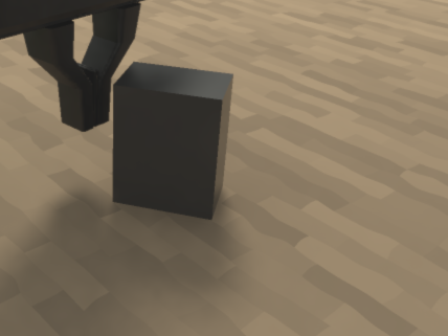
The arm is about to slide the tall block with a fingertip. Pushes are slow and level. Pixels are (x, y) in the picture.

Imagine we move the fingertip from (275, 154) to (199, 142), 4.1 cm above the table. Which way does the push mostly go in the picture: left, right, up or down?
left

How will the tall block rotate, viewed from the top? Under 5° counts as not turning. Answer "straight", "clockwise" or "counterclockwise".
clockwise
